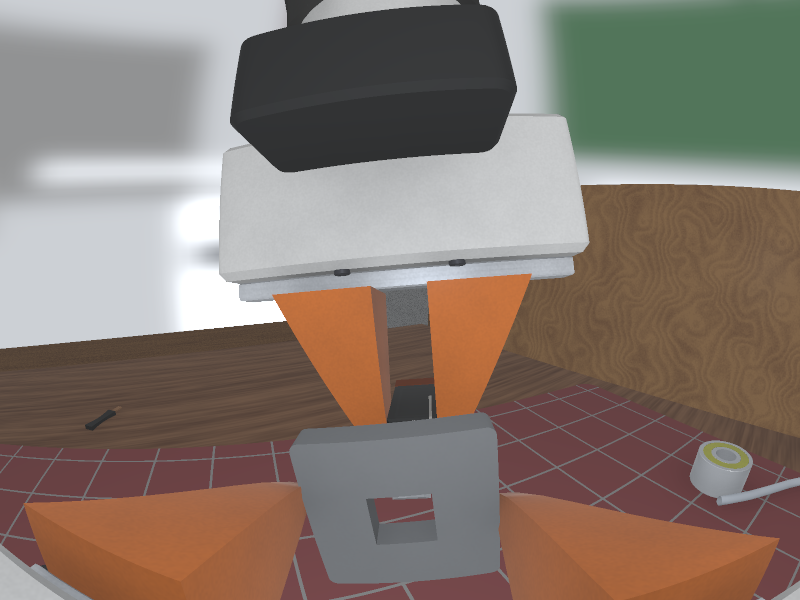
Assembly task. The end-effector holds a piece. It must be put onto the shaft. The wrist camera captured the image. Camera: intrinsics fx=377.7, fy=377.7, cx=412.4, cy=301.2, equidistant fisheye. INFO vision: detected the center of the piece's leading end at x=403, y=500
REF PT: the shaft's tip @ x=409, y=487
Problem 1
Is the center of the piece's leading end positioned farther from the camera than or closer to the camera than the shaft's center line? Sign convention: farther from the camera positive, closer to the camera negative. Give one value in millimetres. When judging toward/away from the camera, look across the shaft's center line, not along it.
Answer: 2.4
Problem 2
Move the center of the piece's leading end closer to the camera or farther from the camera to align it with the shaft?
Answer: Closer
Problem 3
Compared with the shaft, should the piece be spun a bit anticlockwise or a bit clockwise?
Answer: clockwise
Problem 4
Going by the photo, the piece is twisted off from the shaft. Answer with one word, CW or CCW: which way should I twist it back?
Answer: CW
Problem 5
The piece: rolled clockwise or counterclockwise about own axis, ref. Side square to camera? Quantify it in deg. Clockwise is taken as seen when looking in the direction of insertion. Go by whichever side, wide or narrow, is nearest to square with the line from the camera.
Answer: 9° counterclockwise
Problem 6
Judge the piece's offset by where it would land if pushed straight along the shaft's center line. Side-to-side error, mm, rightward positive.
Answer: -1.2 mm
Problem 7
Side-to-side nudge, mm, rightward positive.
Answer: 1.2 mm
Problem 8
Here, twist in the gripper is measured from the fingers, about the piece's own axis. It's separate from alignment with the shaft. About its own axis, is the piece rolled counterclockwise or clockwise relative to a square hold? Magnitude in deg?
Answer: 10° counterclockwise
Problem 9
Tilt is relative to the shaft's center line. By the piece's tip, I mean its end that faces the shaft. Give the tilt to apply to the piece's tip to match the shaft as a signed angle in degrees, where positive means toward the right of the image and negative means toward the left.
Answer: +2°
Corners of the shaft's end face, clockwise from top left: x=395, y=476, x=422, y=475, x=424, y=496, x=397, y=498
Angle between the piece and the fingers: 7°
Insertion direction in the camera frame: [0.04, -0.10, 0.99]
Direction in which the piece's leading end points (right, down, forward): [0.00, -0.11, 0.99]
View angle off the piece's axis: 37°
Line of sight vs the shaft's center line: 34°
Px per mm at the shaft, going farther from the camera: 3.2
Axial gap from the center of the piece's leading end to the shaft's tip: 2.7 mm
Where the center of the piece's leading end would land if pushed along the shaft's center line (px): x=404, y=494
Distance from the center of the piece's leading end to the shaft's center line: 2.7 mm
